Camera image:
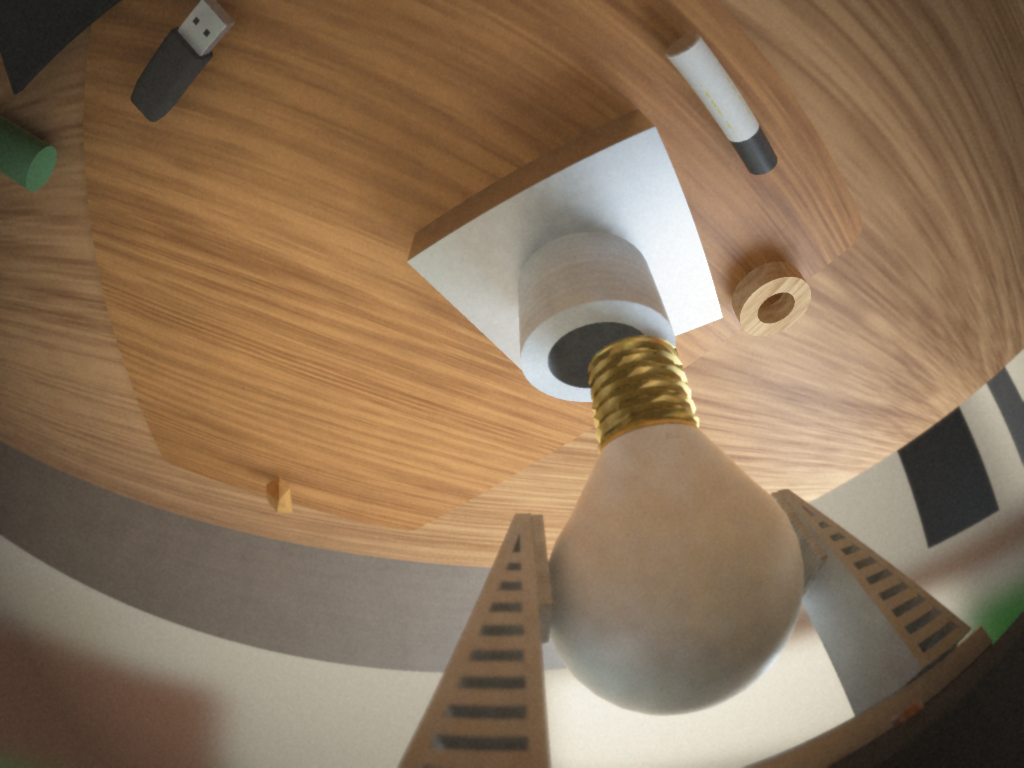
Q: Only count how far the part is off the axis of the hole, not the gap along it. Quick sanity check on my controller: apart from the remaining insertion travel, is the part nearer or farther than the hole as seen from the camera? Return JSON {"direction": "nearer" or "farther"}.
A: {"direction": "farther"}
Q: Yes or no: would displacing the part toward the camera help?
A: Yes
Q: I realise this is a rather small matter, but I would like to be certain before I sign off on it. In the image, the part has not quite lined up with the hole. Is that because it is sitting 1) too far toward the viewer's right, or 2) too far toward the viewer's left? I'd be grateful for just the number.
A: 1
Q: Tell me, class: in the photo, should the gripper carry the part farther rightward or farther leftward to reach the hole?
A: It should carry it farther leftward.
